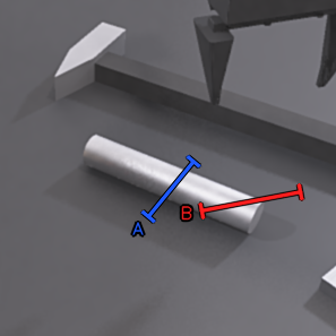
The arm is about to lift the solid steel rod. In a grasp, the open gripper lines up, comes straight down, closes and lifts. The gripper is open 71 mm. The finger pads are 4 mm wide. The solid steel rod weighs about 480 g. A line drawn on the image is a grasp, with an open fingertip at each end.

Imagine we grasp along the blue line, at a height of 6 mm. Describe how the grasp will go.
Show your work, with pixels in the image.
Open fingertips: (148, 216) and (193, 161)
Way in: clear.
The fingers overlap it by 18 mm from their tips.
Width at the pads: 23 mm
Once gripped, the pads press on it head-on.
Weight: about 480 g
Center of mass: (169, 182), 2 mm horizontally from the middle of where it's gripped
The pads can hold that.
Answer: It's held firmly, and lifts cleanly.
